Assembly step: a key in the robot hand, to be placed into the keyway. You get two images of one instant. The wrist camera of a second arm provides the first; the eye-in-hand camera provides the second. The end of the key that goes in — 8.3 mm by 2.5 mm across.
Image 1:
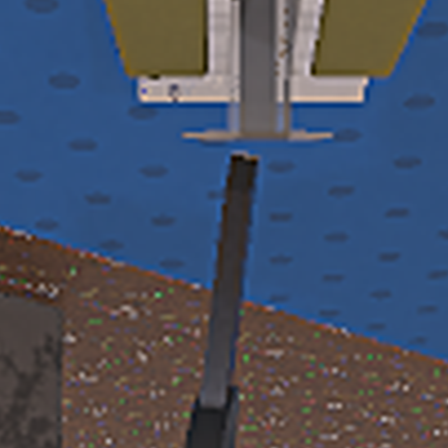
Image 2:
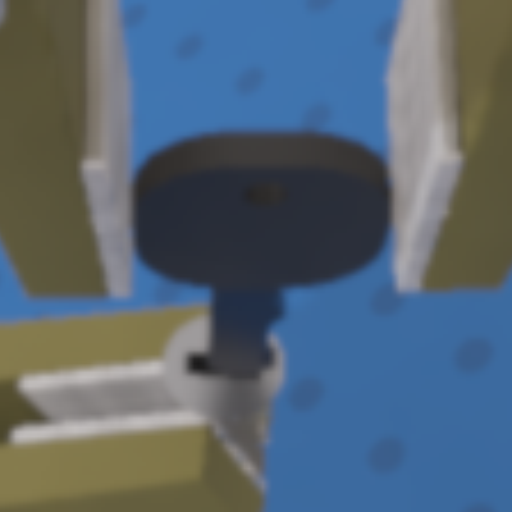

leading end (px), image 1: (245, 155)

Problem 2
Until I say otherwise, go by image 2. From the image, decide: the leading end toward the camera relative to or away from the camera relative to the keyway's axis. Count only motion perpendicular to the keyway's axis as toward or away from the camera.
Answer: toward
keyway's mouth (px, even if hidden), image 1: (257, 135)

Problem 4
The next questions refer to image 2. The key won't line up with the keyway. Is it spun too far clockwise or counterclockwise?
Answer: It's spun 6° too far counterclockwise.

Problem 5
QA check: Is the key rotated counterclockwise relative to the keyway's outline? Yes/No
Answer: Yes
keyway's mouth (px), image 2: (223, 366)
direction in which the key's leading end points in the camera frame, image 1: [0.12, -0.97, -0.21]
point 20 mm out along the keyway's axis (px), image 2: (225, 271)
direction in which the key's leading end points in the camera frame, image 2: [-0.05, 0.28, 0.96]

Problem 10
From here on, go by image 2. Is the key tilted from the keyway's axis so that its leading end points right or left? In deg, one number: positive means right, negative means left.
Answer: -2

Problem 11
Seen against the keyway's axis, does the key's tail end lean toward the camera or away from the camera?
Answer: toward

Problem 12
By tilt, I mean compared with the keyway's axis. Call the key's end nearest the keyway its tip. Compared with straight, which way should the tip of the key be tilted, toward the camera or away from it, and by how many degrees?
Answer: Toward the camera, 7°
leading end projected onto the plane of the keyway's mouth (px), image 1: (245, 133)
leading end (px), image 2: (242, 367)
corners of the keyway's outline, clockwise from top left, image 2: (186, 351), (262, 357), (260, 381), (184, 374)
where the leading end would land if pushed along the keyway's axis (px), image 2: (241, 375)
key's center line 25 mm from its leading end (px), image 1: (215, 406)

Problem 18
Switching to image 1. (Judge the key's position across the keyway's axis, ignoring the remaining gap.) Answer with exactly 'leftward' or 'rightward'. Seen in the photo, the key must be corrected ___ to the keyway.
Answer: rightward

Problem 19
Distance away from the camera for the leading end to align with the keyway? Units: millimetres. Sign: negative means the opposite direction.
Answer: -2.2

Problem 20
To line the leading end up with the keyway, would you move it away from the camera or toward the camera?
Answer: toward
